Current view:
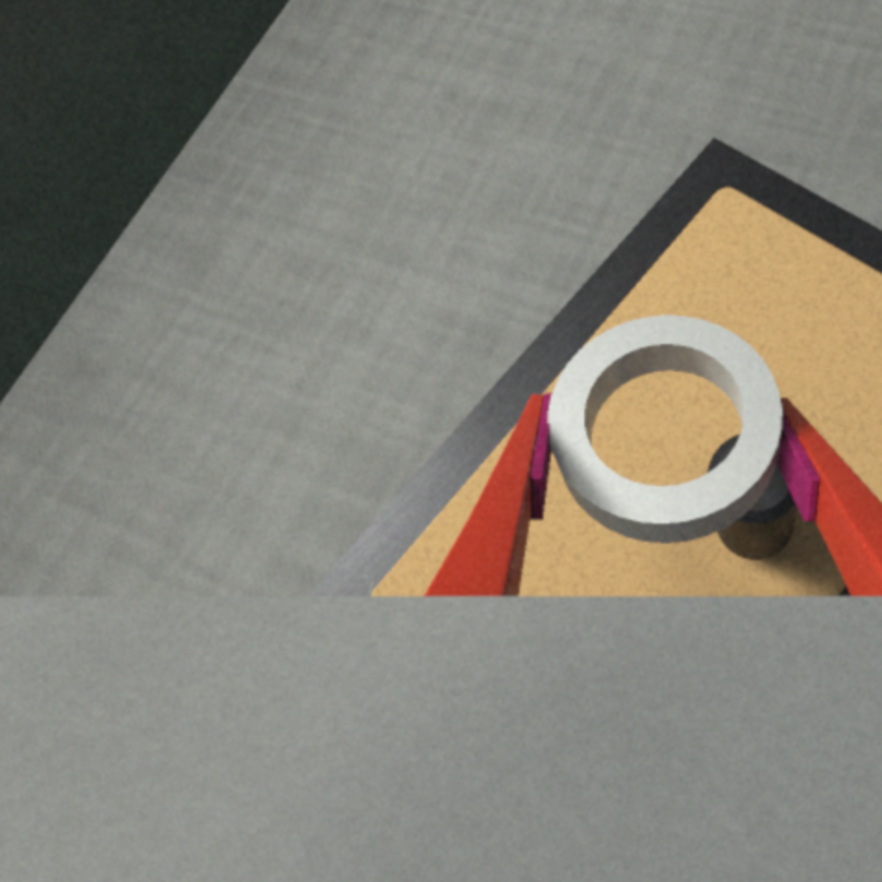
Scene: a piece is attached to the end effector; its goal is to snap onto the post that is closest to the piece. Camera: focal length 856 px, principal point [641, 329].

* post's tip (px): [754, 474]
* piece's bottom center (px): [667, 436]
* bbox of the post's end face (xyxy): [717, 438, 791, 510]
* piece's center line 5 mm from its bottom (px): [665, 422]
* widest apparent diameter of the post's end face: 75 px
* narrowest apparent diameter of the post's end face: 72 px
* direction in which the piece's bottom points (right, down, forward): [0.09, 0.56, 0.83]
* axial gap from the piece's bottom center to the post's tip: 25.2 mm
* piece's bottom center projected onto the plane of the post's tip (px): [679, 477]
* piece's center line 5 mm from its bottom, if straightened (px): [664, 426]
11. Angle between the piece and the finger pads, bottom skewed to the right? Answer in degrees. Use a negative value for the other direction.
8
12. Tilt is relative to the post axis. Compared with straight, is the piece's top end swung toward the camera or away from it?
The top end is swung away from the camera.
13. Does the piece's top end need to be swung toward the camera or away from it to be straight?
The top end needs to be swung toward the camera.
